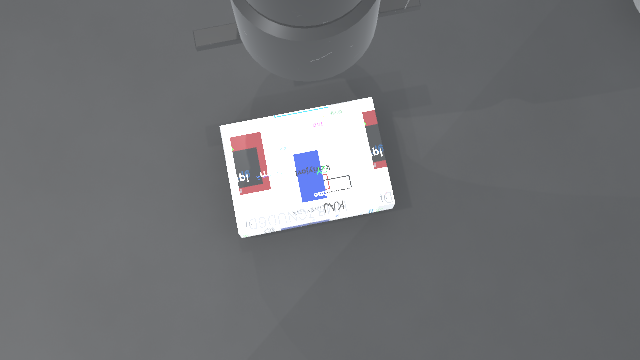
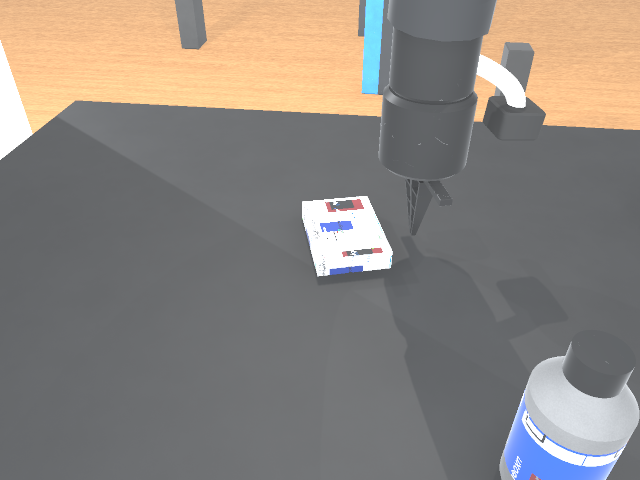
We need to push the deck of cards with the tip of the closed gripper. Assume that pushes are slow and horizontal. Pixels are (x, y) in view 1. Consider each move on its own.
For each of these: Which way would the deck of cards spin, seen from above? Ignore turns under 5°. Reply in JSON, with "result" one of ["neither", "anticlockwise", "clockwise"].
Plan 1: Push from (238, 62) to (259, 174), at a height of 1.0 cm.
{"result": "anticlockwise"}
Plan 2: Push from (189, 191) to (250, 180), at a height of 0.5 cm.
{"result": "neither"}
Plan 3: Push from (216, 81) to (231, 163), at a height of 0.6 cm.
{"result": "anticlockwise"}
